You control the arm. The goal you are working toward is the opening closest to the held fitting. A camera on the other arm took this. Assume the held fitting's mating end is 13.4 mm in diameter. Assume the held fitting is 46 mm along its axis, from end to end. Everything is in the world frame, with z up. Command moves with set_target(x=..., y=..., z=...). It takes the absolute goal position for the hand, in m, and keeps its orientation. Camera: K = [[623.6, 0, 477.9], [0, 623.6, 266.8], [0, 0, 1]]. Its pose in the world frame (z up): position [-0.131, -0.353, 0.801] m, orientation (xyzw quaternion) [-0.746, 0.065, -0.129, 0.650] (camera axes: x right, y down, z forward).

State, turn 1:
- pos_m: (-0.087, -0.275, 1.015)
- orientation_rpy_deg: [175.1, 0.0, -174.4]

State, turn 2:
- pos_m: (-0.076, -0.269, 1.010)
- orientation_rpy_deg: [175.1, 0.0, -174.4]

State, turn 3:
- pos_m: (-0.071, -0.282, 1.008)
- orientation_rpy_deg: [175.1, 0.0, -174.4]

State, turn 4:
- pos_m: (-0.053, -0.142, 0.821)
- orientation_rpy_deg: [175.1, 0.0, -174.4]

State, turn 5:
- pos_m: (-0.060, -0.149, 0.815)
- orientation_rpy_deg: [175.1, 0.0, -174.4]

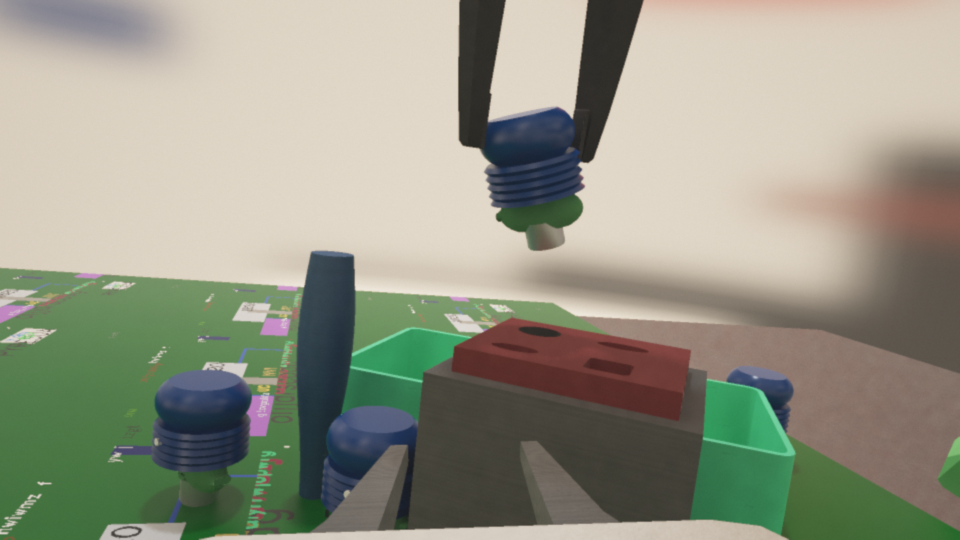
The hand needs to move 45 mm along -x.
set_target(x=-0.105, y=-0.149, z=0.815)

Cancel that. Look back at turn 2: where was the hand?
(-0.076, -0.269, 1.010)

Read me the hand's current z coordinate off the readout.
0.815 m
